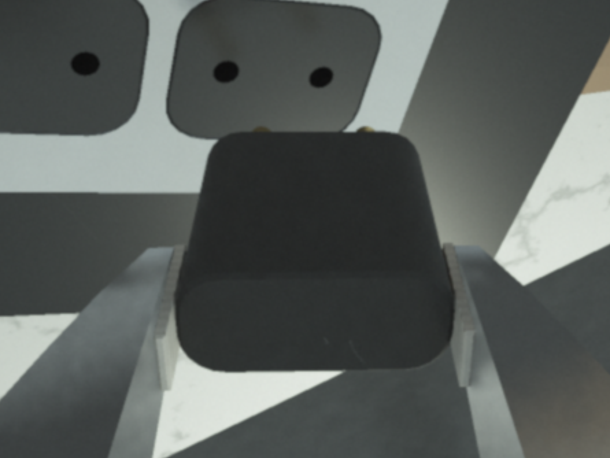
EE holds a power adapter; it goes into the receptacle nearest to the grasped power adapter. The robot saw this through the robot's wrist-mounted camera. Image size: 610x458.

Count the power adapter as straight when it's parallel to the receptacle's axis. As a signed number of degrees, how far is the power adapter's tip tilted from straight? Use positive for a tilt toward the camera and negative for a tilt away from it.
-21.6°
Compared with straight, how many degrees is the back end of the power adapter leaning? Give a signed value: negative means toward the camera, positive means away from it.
-21.6°
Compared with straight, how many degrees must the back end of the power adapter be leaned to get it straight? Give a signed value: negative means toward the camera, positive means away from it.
+21.6°
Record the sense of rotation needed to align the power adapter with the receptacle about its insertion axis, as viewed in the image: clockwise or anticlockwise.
clockwise
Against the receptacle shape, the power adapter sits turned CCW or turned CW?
CCW
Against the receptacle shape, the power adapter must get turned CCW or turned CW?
CW
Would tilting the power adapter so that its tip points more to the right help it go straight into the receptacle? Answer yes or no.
no
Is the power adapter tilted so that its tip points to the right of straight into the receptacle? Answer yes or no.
yes
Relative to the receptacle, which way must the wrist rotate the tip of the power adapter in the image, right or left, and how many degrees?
Left, 8.8 degrees
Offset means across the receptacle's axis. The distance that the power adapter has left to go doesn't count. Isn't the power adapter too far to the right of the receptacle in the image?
Yes
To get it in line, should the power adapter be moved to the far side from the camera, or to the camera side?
To the camera side, 4.3 mm.
